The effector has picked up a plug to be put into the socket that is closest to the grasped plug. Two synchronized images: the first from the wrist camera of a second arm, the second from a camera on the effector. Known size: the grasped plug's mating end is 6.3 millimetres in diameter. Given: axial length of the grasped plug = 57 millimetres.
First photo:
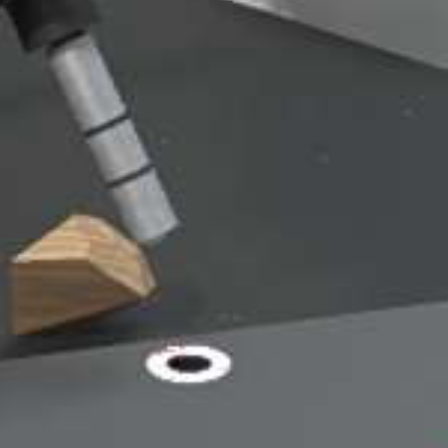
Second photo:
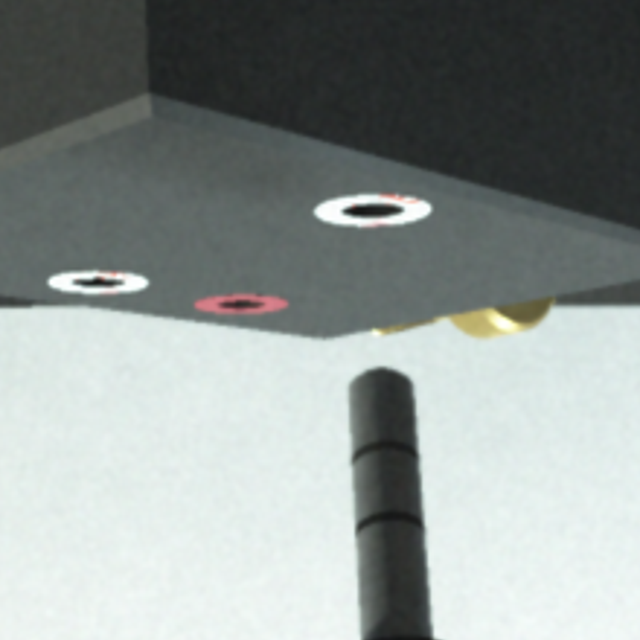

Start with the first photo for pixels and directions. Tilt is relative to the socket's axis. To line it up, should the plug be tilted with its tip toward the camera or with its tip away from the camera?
Tilt it 14° with its tip away from the camera.
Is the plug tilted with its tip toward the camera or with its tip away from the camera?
It's tilted 14° with its tip toward the camera.
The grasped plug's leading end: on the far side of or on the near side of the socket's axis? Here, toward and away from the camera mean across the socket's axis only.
far side
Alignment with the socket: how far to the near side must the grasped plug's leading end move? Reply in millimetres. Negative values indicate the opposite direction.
+1.9
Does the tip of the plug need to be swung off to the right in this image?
No.
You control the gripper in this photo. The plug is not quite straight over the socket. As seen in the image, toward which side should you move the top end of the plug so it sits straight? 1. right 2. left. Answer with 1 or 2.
1
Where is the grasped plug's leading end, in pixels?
(159, 239)
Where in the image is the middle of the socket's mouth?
(189, 363)
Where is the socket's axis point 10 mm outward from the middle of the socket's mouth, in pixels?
(190, 296)
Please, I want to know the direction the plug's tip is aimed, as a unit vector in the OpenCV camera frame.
[0.41, 0.91, 0.10]
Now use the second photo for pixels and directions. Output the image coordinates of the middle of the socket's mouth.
(373, 210)
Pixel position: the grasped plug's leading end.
(380, 381)
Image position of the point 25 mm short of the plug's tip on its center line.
(395, 613)
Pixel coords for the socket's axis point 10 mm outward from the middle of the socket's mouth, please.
(377, 312)
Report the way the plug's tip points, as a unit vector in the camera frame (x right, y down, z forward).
[-0.08, -0.87, 0.48]
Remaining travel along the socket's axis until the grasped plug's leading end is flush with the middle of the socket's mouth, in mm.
17.4 mm
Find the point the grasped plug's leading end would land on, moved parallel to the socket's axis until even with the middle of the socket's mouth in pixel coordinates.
(373, 198)
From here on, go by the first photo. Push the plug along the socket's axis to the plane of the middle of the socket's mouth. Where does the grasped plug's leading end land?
(158, 357)
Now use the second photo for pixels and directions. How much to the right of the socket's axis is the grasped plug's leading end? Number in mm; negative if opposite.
+0.1
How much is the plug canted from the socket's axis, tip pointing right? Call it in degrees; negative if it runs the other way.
-1
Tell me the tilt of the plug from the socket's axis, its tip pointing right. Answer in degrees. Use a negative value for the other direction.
-1
